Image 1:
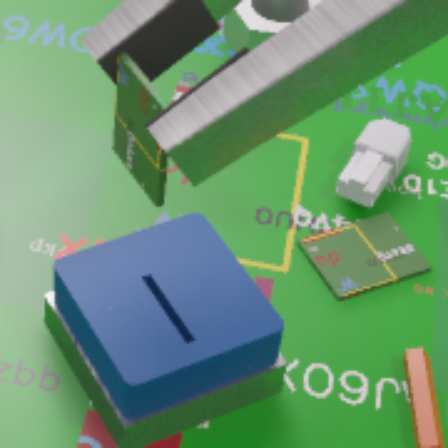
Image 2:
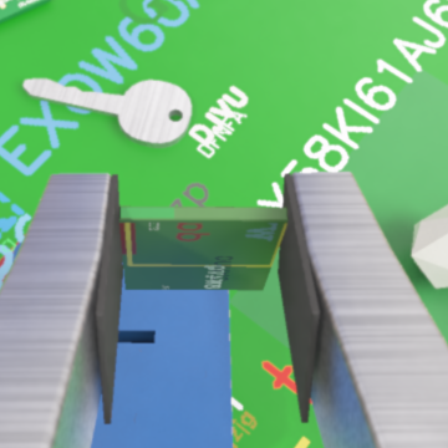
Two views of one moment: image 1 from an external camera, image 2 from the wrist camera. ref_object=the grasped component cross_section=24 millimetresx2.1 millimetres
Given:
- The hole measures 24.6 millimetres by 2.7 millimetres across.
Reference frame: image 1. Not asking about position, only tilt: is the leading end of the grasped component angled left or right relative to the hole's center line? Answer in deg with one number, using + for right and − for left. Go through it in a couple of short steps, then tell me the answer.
Leading end at (137,177)
30 mm back along its center line: (144,87)
If it were straight, that would be at (144,89)
The difference has a component of 0.5 px right
At about 4.1 px/mm, that's 0.5 / 4.1 = 0.1 mm
Its upper end leans asin(0.1 / 30) = 0° that way
Answer: 0

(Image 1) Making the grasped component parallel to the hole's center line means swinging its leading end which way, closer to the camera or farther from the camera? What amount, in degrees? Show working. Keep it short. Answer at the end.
If it were straight, the grasped component would be seen about 46° from end-on
It's seen about 47° from end-on
Its upper end leans 47 - 46 = 1° farther from the camera, so its leading end points closer to the camera
Answer: farther, 1°

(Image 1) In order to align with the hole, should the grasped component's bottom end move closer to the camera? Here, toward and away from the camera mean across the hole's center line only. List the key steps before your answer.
Image 1: leading end at (137,177), hole at (167,308)
Image 2: leading end at (194,284), hole at (95,336)
Let g be the gap along the axis, d the offset away from image 1's camera, and s the offset to the right in image 1
s ≈ -10.9 mm
In image 1 it looks 32.1 mm out along the axis: 0.65 g + 0.76 d + 0.02 s = 32.1
In image 2 it looks 3.7 mm out along the axis: 0.28 g - 0.73 d - 0.63 s = 3.7
Solving: g = 30.8 mm, d = 16.2 mm
Answer: yes

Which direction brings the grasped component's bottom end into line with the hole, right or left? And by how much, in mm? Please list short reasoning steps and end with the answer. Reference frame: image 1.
Leading end at (137,177), hole at (167,308)
Gap along the axis ≈ 30.6 mm
Pushed straight in, it lands at (131,258)
Its miss has a component of 40.9 px left
Scale that way ≈ 3.76 px/mm
Offset = 40.9 / 3.76 = 10.9 mm
Answer: right, 10.9 mm
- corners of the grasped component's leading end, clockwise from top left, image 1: (112,149), (119,147), (163,205), (156,208)
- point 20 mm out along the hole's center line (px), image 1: (173,256)
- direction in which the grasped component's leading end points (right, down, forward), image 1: [-0.02, 0.79, 0.62]
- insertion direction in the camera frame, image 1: [-0.02, 0.77, 0.63]
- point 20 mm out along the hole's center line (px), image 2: (87,306)
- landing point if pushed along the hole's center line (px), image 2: (190,334)

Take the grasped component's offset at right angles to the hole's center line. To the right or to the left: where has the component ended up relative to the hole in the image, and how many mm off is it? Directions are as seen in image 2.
To the right, 19.5 mm
